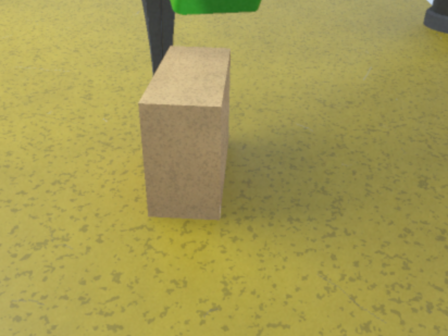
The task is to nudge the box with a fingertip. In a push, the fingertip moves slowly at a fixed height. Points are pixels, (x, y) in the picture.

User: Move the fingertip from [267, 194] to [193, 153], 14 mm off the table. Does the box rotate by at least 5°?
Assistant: Yes
